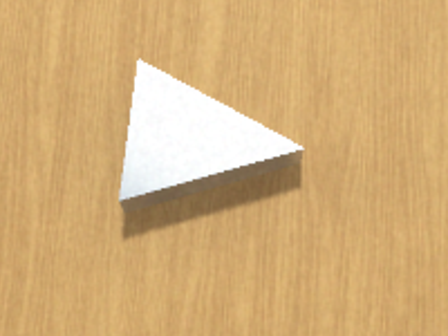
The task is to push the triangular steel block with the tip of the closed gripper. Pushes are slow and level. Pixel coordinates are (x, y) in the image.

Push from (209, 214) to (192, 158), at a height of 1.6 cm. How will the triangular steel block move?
It slides along with almost no turn.
